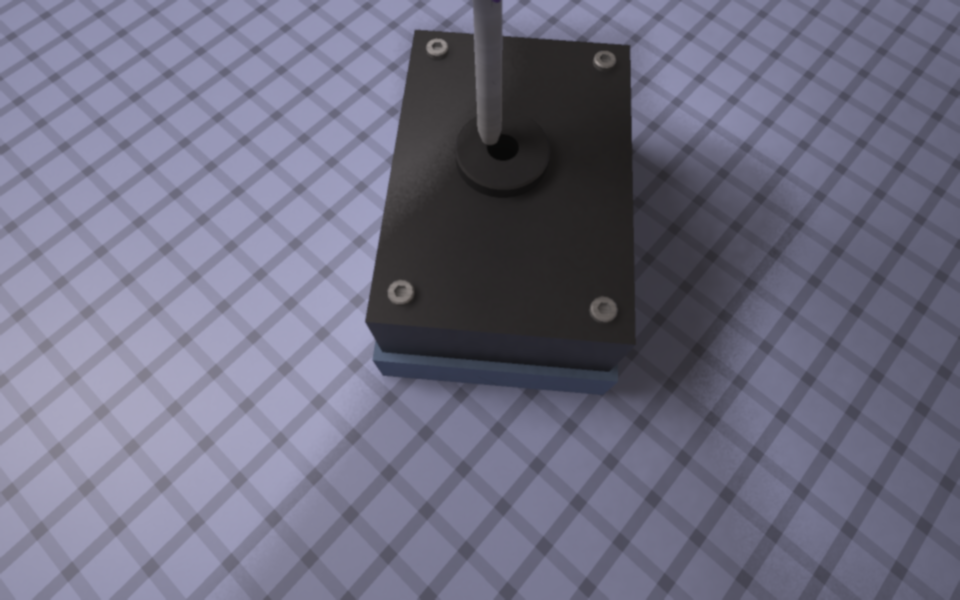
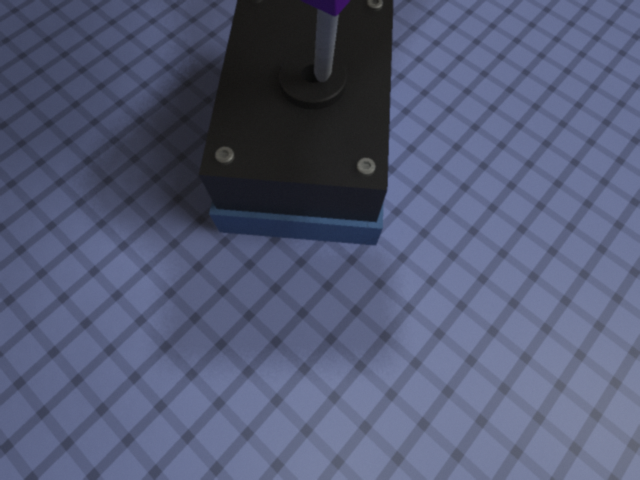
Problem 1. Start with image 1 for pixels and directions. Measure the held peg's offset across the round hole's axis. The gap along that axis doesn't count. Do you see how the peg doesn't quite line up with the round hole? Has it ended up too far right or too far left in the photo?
It's ended up too far left.
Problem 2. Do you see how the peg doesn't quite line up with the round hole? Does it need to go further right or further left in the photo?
It needs to go further right.
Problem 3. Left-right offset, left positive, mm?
2.5 mm
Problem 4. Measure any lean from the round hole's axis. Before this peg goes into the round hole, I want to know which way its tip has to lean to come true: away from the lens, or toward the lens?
Away from the lens
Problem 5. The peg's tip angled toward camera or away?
toward
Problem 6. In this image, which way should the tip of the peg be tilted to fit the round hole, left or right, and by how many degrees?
Left, 3 degrees
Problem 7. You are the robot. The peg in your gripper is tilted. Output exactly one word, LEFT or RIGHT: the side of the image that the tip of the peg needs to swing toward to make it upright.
LEFT
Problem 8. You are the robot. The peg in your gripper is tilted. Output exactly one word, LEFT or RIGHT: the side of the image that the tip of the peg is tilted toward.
RIGHT
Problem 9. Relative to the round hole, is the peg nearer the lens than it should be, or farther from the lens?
Farther
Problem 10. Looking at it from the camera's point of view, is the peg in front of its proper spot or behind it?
behind
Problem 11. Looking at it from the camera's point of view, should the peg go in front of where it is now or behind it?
front
